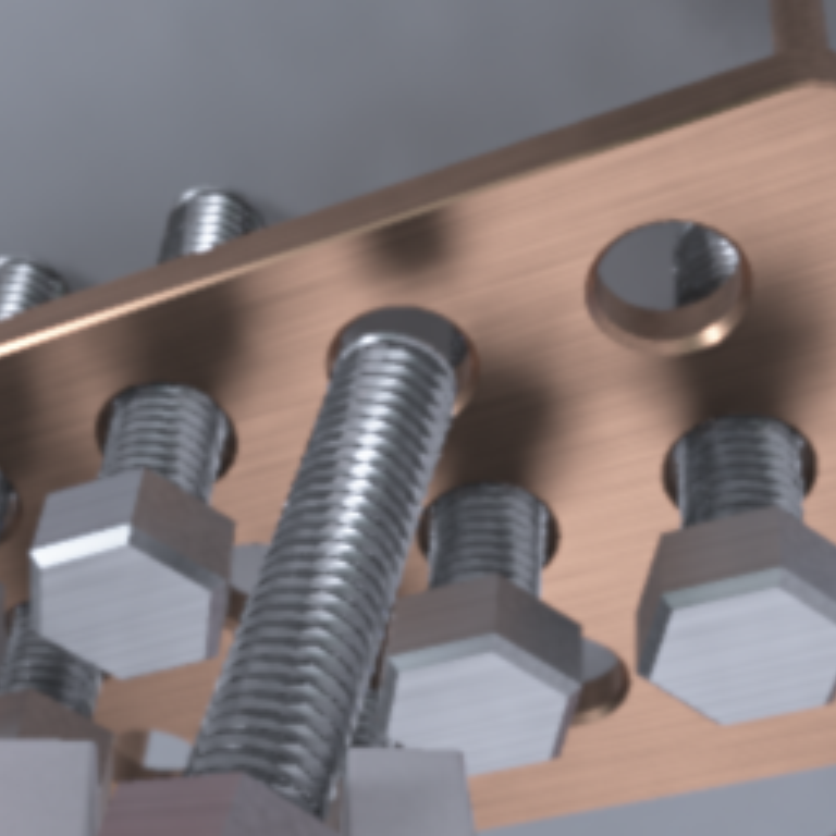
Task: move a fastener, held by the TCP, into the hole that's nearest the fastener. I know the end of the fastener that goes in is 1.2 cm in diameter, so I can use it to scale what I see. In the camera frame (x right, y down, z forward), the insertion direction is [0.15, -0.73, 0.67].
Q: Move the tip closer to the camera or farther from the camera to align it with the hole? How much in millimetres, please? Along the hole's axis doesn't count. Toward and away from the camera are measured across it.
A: 7 mm farther
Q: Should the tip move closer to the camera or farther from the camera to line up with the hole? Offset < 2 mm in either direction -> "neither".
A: Farther
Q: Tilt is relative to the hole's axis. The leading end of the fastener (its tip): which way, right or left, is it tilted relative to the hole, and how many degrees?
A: Right, 8°
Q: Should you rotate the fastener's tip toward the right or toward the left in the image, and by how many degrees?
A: Toward the left, 8°
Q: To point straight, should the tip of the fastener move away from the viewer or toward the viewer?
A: away
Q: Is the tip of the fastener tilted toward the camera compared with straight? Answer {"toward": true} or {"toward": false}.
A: {"toward": true}
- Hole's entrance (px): [402, 368]
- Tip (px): [397, 379]
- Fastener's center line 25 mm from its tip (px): [332, 567]
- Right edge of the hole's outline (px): [470, 375]
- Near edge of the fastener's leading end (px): [402, 332]
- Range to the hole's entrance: 20.1 cm
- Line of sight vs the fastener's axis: 42 degrees
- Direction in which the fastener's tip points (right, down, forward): [0.29, -0.74, 0.61]
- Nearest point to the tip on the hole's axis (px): [394, 437]
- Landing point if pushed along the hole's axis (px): [405, 310]
